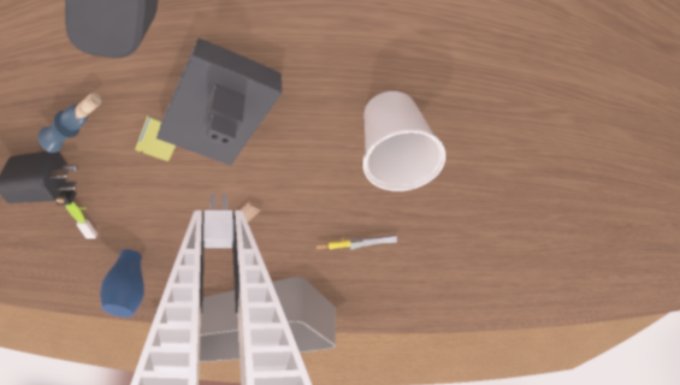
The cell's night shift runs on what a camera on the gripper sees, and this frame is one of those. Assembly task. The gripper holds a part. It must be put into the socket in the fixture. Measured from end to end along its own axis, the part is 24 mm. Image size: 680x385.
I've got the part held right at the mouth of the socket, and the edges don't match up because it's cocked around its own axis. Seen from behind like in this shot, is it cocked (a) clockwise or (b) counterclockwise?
b

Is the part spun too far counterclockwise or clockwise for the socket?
Counterclockwise

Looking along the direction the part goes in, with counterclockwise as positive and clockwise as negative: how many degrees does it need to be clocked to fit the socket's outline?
-23°

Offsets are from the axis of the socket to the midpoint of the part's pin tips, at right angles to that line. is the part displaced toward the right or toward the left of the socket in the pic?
toward the right

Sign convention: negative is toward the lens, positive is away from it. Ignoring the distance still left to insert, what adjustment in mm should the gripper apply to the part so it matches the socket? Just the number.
-7.5

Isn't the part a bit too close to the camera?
No

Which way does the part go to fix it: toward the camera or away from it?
Toward the camera, 7.5 mm.

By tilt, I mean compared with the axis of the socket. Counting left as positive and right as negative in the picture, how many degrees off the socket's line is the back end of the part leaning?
-6°

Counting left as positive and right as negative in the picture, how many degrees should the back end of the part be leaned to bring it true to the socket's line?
6°
